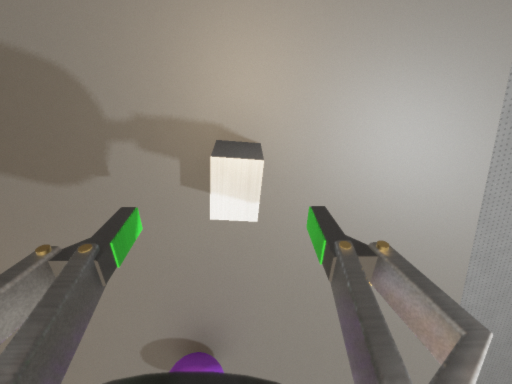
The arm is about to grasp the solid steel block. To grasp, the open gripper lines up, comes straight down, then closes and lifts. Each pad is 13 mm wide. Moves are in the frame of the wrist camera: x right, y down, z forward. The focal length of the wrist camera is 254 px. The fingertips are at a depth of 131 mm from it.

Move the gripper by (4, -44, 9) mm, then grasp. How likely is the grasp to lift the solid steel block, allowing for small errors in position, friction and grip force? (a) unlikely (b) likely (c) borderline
a
